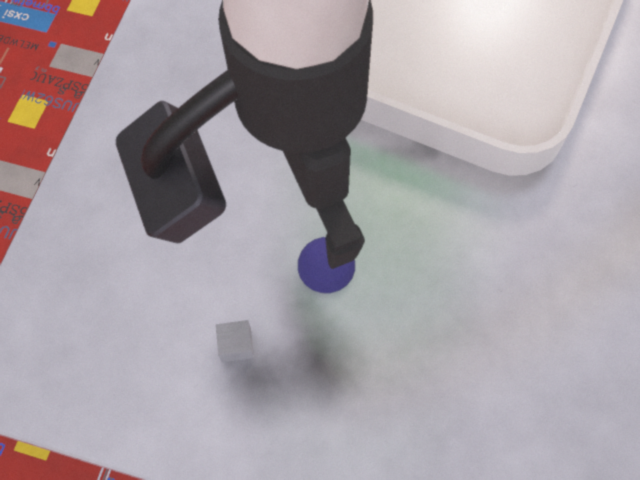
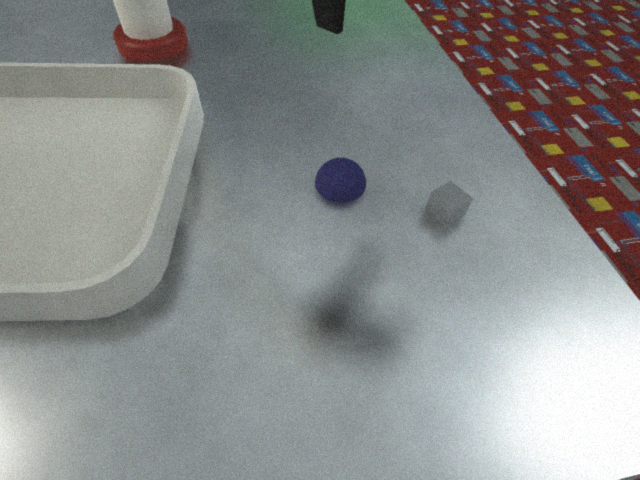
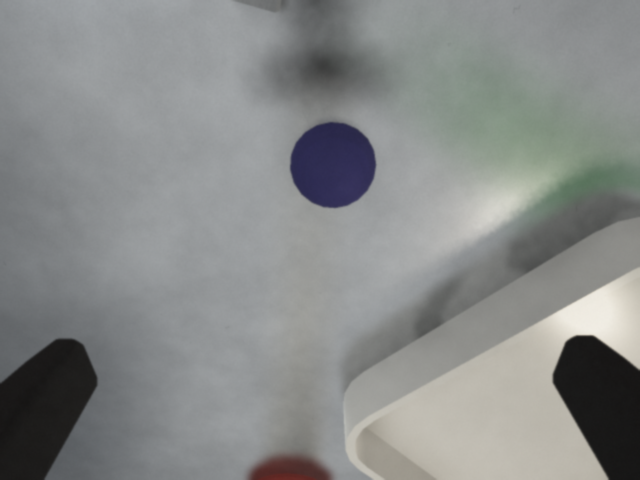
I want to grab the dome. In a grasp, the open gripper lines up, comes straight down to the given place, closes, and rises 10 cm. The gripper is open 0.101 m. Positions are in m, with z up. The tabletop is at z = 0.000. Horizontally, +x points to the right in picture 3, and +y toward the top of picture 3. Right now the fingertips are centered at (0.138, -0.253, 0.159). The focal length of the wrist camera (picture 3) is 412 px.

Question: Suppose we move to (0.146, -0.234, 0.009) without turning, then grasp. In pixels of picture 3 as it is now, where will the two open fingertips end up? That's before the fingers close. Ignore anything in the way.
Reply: (239, 108) and (440, 105)

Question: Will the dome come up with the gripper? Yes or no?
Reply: No

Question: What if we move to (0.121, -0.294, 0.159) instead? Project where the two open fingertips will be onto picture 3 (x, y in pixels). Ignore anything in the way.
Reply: (72, 469) and (449, 468)
